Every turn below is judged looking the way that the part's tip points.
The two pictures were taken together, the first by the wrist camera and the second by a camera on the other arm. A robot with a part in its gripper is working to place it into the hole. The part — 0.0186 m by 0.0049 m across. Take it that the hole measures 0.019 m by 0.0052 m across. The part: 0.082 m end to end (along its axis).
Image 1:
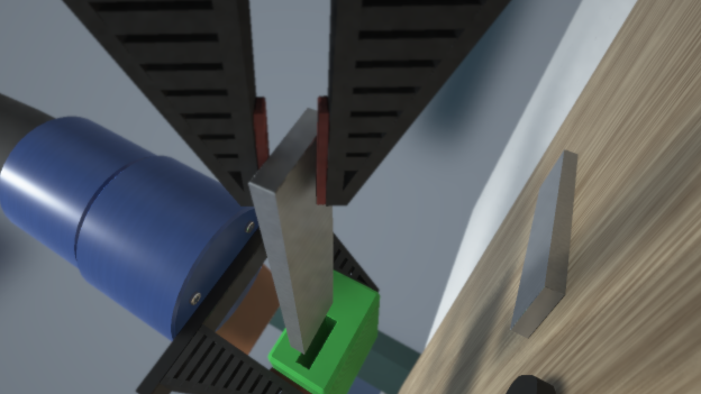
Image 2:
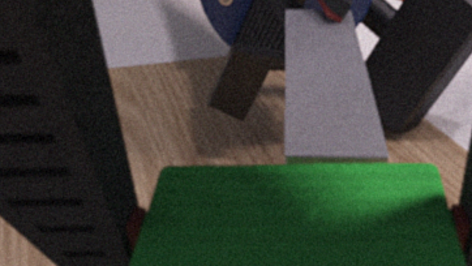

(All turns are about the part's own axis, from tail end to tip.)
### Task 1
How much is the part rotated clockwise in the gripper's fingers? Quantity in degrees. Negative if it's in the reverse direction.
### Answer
30
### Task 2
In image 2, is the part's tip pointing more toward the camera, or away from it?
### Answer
Toward
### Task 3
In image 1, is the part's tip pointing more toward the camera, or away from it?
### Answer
Away
